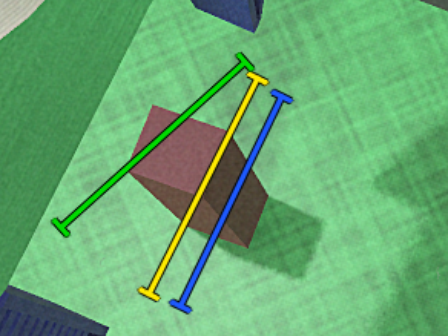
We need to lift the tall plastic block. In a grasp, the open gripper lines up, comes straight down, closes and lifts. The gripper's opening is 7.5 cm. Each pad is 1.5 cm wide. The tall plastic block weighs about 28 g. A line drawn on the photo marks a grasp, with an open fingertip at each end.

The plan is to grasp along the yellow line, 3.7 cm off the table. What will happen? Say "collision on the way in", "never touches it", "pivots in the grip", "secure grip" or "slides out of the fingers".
secure grip
